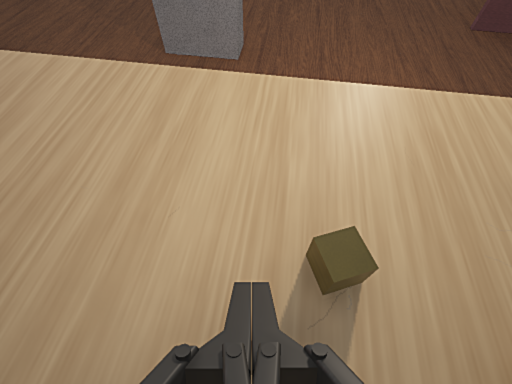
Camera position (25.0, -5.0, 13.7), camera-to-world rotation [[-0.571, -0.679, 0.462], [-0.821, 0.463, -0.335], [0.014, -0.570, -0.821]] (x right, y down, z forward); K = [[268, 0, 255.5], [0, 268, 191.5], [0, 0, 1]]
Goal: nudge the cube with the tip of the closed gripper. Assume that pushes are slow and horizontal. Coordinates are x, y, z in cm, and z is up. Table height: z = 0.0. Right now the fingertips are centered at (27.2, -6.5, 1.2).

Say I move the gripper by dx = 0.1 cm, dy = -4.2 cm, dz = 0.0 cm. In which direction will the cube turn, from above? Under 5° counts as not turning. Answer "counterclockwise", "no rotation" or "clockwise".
clockwise

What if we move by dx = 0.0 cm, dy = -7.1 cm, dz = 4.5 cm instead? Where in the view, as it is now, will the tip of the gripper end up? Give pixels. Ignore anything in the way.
(402, 167)

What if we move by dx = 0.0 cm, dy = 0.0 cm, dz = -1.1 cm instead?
(251, 309)

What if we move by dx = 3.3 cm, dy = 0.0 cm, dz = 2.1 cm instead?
(208, 226)
